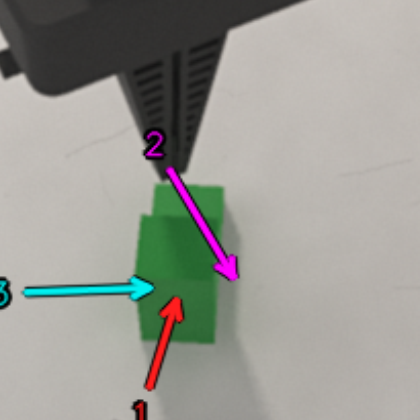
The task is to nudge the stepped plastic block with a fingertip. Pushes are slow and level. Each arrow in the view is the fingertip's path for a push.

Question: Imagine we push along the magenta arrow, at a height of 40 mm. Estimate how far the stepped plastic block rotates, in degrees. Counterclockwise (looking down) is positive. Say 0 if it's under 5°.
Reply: -37
